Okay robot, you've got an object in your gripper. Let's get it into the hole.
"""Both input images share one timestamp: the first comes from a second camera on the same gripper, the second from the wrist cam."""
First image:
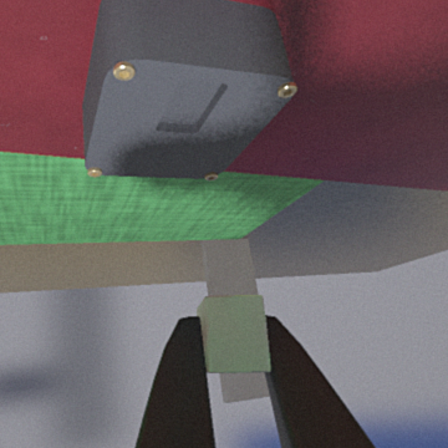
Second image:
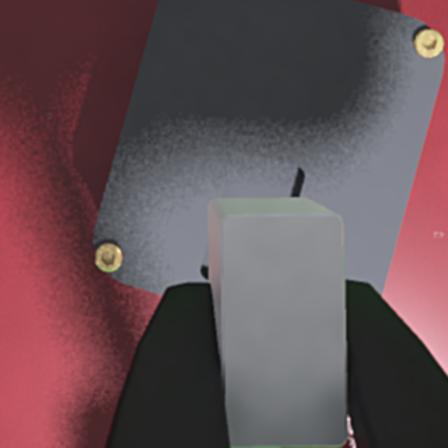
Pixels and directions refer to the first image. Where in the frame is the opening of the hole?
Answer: (189, 109)
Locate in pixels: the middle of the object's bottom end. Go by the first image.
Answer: (226, 302)
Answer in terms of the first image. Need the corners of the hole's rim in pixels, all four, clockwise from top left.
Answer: (180, 78), (229, 84), (196, 133), (154, 130)
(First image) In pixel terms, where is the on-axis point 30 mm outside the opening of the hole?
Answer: (200, 180)
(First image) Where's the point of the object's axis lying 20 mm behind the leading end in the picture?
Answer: (231, 369)
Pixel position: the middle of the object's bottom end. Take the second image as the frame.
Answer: (261, 296)
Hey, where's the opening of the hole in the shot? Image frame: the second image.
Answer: (252, 223)
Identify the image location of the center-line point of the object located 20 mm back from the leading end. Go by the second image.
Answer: (283, 329)
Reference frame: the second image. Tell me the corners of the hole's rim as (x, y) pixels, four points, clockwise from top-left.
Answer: (234, 148), (307, 169), (271, 299), (198, 277)
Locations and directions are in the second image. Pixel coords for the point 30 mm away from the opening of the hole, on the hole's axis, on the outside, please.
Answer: (259, 244)
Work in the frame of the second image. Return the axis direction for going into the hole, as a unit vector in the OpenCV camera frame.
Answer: [0.08, 0.04, 1.00]
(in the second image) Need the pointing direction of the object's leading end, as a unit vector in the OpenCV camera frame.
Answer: [0.00, 0.05, 1.00]
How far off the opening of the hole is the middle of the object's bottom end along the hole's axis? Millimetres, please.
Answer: 73.6 mm
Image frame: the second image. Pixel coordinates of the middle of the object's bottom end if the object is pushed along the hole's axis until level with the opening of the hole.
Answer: (242, 226)
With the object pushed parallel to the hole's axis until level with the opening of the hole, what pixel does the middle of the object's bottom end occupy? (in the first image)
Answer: (195, 107)
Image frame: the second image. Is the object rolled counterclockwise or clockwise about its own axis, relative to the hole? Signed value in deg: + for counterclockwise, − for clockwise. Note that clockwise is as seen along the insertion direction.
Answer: 16
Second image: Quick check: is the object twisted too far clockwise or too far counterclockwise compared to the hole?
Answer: counterclockwise
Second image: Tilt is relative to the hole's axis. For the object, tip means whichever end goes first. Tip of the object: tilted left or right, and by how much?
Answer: Left by 5°
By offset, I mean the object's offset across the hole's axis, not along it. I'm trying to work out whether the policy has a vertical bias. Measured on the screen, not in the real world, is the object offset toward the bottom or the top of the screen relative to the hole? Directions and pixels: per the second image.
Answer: Bottom
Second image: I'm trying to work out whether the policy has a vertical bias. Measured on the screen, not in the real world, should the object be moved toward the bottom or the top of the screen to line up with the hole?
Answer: Top
